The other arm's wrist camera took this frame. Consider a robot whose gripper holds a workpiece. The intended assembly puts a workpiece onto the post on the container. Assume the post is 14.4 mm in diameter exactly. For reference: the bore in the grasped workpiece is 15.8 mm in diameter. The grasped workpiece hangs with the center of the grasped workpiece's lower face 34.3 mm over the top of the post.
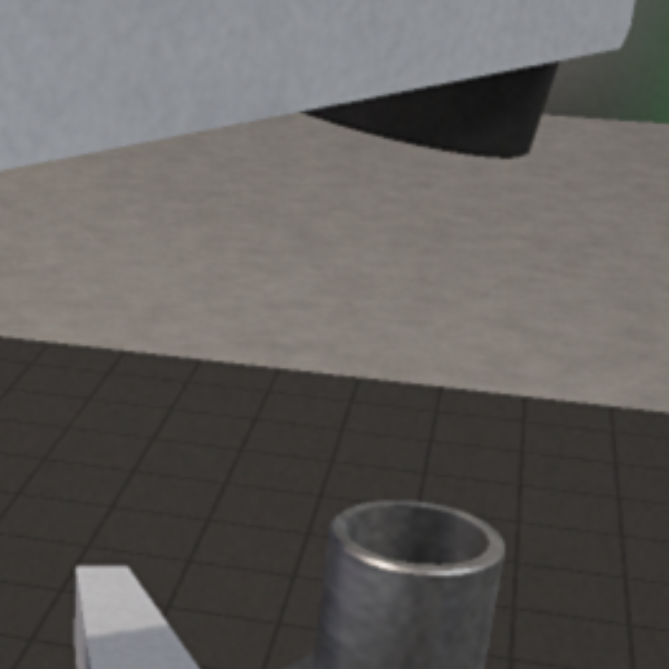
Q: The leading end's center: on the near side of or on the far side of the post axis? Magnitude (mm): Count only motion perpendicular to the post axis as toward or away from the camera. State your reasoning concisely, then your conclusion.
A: Leading end at [396, 122], post at [416, 533]
Gap along the axis ≈ 34.3 mm
Pushed straight on, it lands at [342, 557]
Its miss has a component of 32.3 px to the near side
Scale that way ≈ 5.05 px/mm
Offset = 32.3 / 5.05 = 6.4 mm
Answer: 6.4 mm to the near side
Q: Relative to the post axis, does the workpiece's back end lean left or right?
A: Right
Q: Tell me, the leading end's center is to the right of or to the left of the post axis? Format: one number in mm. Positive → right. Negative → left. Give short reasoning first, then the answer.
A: Leading end at [396, 122], post at [416, 533]
Gap along the axis ≈ 34.3 mm
Pushed straight on, it lands at [342, 557]
Its miss has a component of 70.8 px left
Scale that way ≈ 12.52 px/mm
Offset = 70.8 / 12.52 = 5.7 mm
Answer: -5.7
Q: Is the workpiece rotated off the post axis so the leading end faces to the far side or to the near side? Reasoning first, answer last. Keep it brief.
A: If it were straight, the workpiece would be seen about 80° from end-on
It's seen about 83° from end-on
Its back end leans 83 - 80 = 3° to the far side, so its leading end points to the near side
Answer: Near side
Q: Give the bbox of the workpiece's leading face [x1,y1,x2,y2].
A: [267, 88, 528, 159]
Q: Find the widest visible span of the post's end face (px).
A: 177
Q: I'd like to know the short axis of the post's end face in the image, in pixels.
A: 69
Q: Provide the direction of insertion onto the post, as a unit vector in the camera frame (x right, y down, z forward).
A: [-0.02, 0.89, 0.46]
